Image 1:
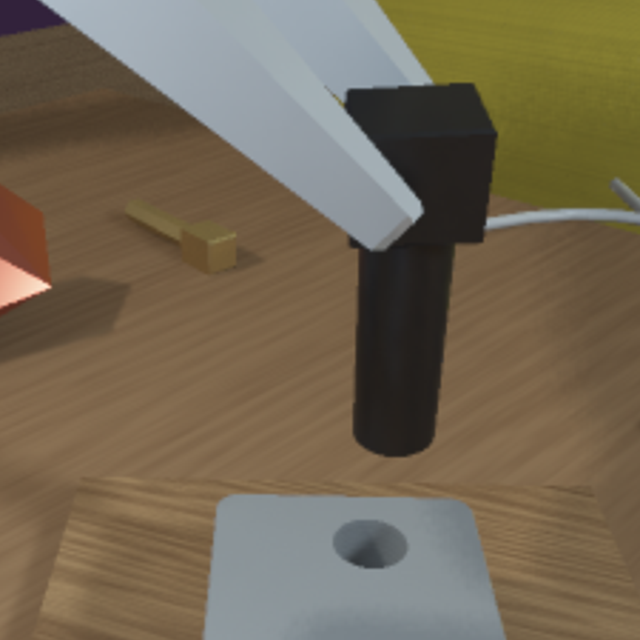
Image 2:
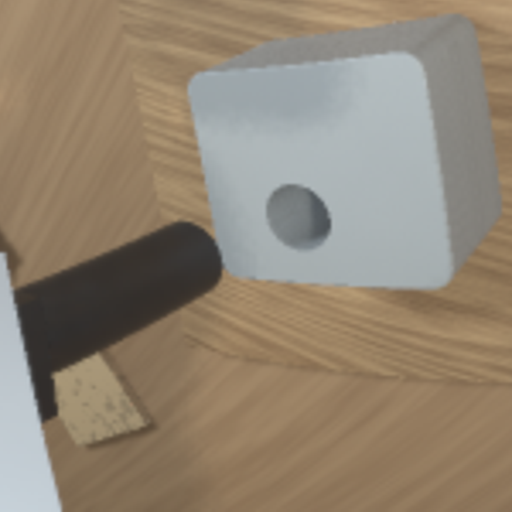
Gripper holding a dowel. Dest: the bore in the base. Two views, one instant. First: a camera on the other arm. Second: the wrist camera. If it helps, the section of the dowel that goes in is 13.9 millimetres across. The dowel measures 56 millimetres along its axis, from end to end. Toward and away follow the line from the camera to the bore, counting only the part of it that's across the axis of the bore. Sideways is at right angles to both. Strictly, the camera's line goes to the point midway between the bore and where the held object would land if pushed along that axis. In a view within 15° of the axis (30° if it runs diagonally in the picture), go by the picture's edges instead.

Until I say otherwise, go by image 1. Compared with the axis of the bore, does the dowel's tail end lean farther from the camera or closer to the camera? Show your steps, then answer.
Tip at (393, 434)
50 mm back along its center line: (413, 150)
If it were straight, that would be at (422, 139)
The difference has a component of 9.9 px closer to the camera
At about 2.19 px/mm, that's 9.9 / 2.19 = 4.5 mm
Its tail end leans asin(4.5 / 50) = 5° that way, so its tip points farther from the camera
Final answer: Closer

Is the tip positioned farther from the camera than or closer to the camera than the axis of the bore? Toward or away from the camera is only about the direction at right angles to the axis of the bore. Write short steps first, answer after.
Image 1: tip at (393, 434), bore at (370, 543)
Image 2: tip at (191, 257), bore at (297, 218)
Let g be the gap along the axis, d the offset away from image 1's camera, and s the offset to the right in image 1
s ≈ 2.2 mm
In image 1 it looks 18.9 mm out along the axis: 0.76 g + 0.65 d - 0.01 s = 18.9
In image 2 it looks -5.3 mm across the axis (down is positive): 0.75 d - 0.66 s = -5.3
Solving: g = 29.3 mm, d = -5.1 mm
Final answer: Closer

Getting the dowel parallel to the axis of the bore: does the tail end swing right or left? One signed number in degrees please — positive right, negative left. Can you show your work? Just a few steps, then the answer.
Tip at (393, 434)
50 mm back along its center line: (413, 150)
If it were straight, that would be at (422, 139)
The difference has a component of 8.3 px left
At about 7.37 px/mm, that's 8.3 / 7.37 = 1.1 mm
Its tail end leans asin(1.1 / 50) = 1° that way, so its tip points right
Final answer: 1
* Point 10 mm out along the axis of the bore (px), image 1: (373, 502)
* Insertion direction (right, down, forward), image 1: [0.04, 0.82, 0.57]
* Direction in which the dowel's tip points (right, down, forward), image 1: [0.08, 0.77, 0.63]
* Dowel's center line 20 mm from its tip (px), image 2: (108, 298)
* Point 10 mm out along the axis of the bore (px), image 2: (268, 239)
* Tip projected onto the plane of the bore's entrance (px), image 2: (286, 193)
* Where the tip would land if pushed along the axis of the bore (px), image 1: (380, 562)

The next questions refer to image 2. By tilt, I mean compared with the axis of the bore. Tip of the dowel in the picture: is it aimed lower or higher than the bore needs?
lower

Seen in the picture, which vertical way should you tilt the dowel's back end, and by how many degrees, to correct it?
Down, 3°
